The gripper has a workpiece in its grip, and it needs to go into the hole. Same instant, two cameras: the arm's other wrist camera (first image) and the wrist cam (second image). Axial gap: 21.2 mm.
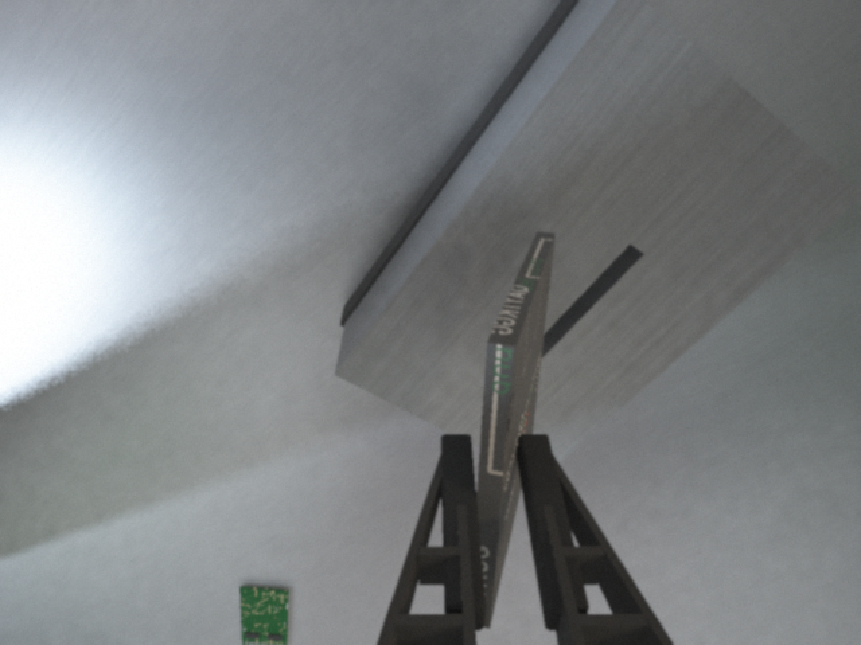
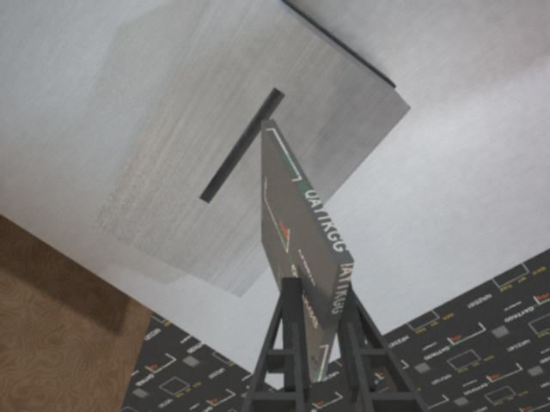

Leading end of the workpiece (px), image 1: (534, 342)
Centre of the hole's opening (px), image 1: (563, 325)
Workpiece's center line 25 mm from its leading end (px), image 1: (523, 382)
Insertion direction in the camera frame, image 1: [0.00, -0.55, 0.84]
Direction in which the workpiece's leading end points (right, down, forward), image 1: [0.28, -0.39, 0.88]
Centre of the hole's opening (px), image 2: (238, 150)
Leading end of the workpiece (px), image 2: (266, 187)
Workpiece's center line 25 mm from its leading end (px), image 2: (283, 225)
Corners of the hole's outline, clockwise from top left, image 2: (274, 86), (285, 94), (209, 203), (198, 198)
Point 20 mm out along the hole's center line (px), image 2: (235, 170)
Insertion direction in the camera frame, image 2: [0.00, -0.55, 0.84]
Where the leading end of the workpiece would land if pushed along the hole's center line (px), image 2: (267, 165)
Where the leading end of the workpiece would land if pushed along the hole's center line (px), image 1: (525, 305)

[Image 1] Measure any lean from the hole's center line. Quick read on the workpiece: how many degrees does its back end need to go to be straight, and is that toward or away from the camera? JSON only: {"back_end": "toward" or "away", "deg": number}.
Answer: {"back_end": "away", "deg": 14}

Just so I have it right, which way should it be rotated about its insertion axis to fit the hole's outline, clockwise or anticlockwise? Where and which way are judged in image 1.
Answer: Clockwise

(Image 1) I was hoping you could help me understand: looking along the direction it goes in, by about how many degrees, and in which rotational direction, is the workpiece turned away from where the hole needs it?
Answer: 34° counterclockwise

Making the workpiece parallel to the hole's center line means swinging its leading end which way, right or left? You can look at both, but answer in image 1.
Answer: Left

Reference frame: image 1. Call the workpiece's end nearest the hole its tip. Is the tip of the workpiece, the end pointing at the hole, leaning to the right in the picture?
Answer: Yes

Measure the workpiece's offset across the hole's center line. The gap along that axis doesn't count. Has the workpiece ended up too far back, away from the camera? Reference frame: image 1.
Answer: No

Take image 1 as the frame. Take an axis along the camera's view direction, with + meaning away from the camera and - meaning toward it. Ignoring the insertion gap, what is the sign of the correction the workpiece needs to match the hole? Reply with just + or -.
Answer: +
